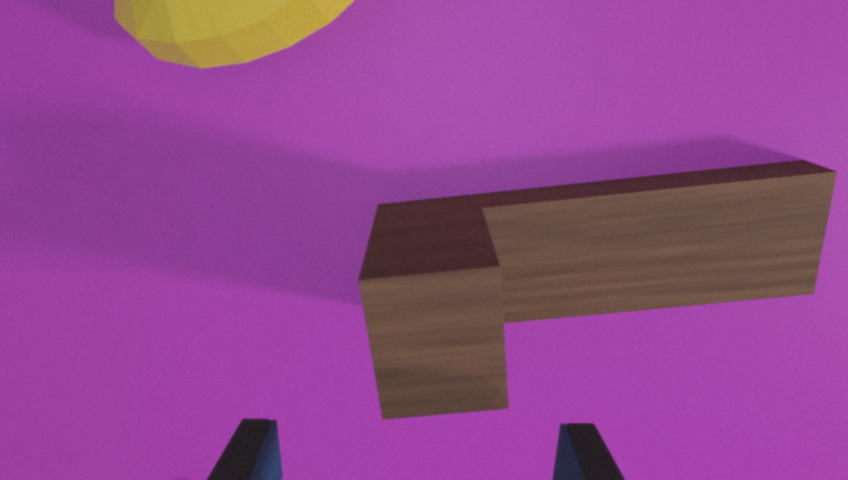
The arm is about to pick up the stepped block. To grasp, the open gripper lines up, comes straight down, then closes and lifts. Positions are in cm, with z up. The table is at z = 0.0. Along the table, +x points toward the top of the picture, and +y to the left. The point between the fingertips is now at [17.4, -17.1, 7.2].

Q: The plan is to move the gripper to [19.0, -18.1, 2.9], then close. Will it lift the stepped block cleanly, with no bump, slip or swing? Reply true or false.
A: true

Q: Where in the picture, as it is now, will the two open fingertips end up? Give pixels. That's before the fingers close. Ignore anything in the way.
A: [337, 313] and [560, 317]

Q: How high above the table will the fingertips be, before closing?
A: 2.9 cm
